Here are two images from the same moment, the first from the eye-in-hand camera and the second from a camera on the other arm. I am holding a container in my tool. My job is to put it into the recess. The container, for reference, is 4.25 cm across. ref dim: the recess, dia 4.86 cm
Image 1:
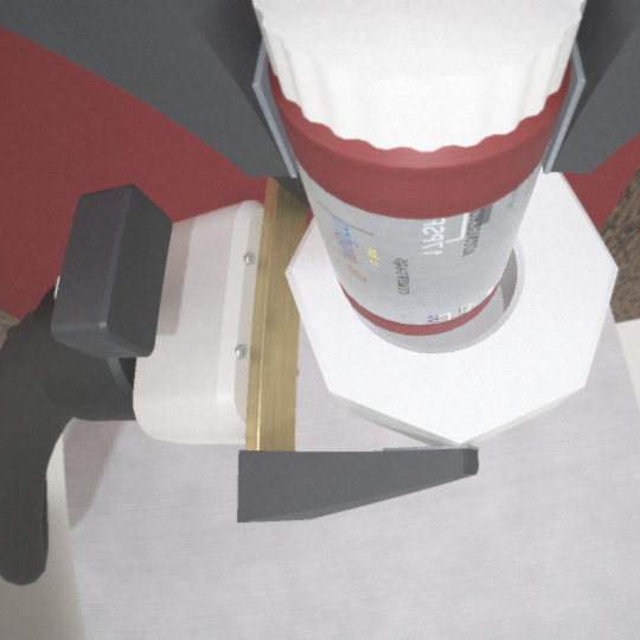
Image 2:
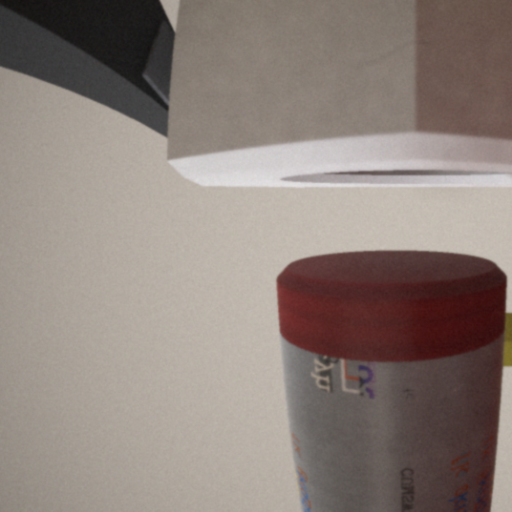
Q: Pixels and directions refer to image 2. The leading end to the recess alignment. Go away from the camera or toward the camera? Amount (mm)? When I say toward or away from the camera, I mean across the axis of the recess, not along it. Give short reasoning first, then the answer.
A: Image 2: leading end at x=391, y=262, recess at x=419, y=179
Image 1: leading end at x=419, y=257, recess at x=433, y=263
Let g be the gap along the axis, d the offset away from image 2's camera, and s the offset to the right in image 2
s ≈ -5.2 mm
In image 2 it looks 15.4 mm out along the axis: 1.0 g + 0.05 d = 15.4
In image 1 it looks -3.7 mm across the axis (right is positive): 1.0 d - 0.03 s = -3.7
Solving: g = 15.6 mm, d = -3.9 mm
Final answer: Away, 3.9 mm
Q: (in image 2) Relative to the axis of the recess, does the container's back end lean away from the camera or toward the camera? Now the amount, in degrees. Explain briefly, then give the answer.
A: If it were straight, the container would be seen about 98° from end-on
It's seen about 99° from end-on
Its back end leans 99 - 98 = 1° away from the camera, so its leading end points toward the camera
Final answer: Away, 1°
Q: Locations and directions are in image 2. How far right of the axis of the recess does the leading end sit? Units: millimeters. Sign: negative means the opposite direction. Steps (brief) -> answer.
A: Leading end at x=391, y=262, recess at x=419, y=179
Gap along the axis ≈ 15.6 mm
Pushed straight in, it lands at x=391, y=178
Its miss has a component of 27.9 px left
Scale that way ≈ 5.36 px/mm
Offset = 27.9 / 5.36 = 5.2 mm
Final answer: -5.2
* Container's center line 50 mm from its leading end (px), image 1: x=419, y=140
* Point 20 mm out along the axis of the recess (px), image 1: x=434, y=231
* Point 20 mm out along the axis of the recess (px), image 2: x=419, y=282
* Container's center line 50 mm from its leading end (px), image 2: x=395, y=486
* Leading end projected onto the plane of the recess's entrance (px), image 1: x=419, y=280
